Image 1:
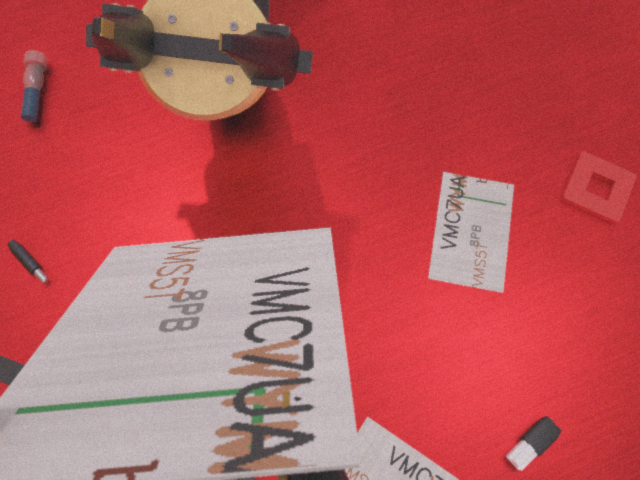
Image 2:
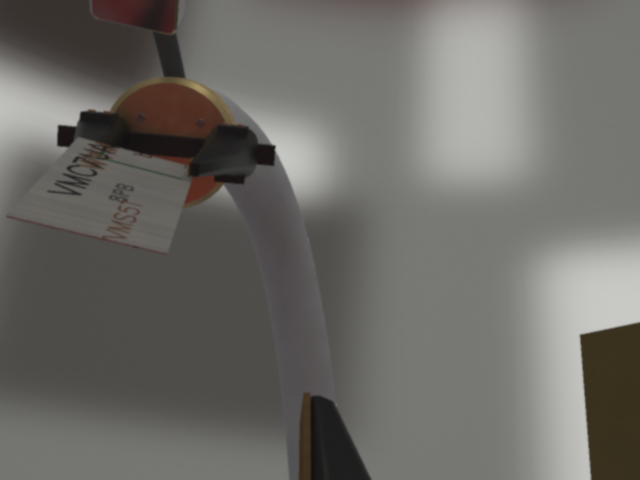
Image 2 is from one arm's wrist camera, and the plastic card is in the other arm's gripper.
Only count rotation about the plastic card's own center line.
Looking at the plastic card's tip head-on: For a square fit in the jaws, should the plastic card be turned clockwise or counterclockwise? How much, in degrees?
10° counterclockwise
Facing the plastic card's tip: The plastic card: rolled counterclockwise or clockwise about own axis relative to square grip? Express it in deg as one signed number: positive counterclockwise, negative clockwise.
-10
